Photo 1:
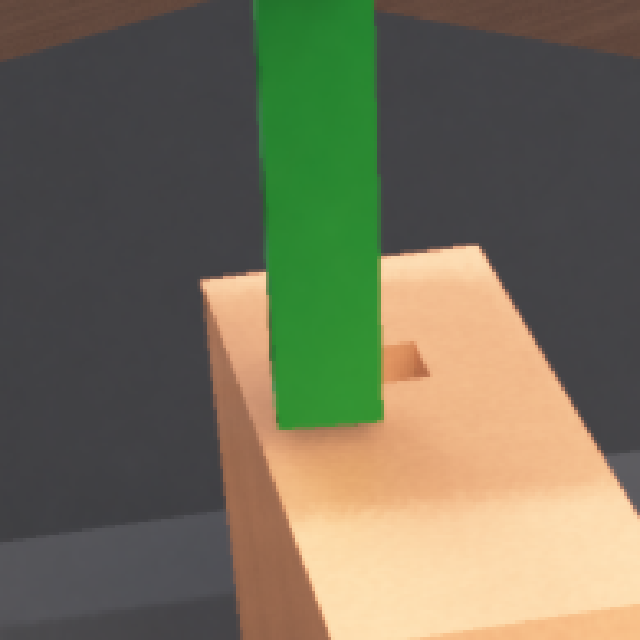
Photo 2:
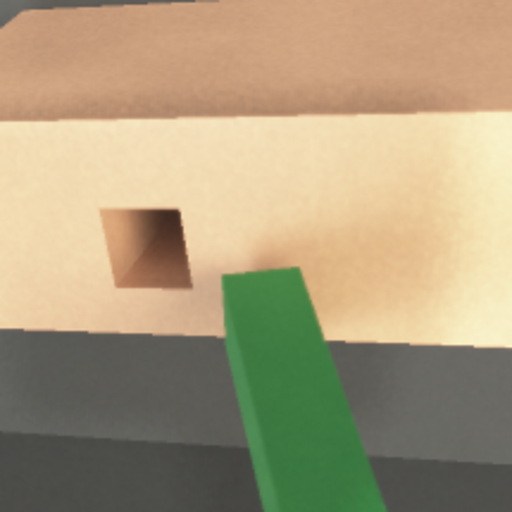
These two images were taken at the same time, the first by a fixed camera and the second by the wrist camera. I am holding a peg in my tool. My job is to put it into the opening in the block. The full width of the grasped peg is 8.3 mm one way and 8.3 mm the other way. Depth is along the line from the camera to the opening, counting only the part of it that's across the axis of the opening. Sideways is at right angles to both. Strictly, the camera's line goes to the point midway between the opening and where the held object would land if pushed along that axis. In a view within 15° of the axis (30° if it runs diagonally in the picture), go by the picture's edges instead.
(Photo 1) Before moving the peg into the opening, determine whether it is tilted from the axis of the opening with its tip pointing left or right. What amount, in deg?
3 degrees left
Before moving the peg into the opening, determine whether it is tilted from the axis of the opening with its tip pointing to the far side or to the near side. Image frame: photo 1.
Far side
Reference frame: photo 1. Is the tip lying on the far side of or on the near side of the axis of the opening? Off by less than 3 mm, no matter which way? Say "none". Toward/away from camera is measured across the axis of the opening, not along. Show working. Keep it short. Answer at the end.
Photo 1: tip at [326, 394], opening at [365, 366]
Photo 2: tip at [261, 304], opening at [146, 249]
Let g be the gap along the axis, d the offset away from photo 1's camera, and s the offset to the right in photo 1
s ≈ -3.4 mm
In photo 1 it looks -1.9 mm out along the axis: 0.94 g + 0.33 d = -1.9
In photo 2 it looks 13.1 mm across the axis (right is positive): -0.79 d - 0.62 s = 13.1
Solving: g = 2.9 mm, d = -13.9 mm
Answer: Near side
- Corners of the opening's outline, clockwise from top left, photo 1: [301, 356], [413, 341], [431, 376], [316, 392]
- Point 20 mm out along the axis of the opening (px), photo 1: [343, 137]
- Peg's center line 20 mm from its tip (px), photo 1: [319, 206]
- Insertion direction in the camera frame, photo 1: [0.04, 0.95, 0.32]
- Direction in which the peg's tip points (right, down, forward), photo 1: [-0.10, 0.73, 0.67]
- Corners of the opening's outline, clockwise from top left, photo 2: [98, 207], [179, 208], [193, 289], [115, 287]
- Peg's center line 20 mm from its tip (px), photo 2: [288, 397]
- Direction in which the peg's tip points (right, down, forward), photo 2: [-0.10, -0.62, 0.78]
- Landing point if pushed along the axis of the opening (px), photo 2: [269, 292]
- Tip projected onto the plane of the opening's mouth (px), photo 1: [329, 427]
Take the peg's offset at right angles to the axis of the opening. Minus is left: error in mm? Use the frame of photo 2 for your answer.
13.5 mm
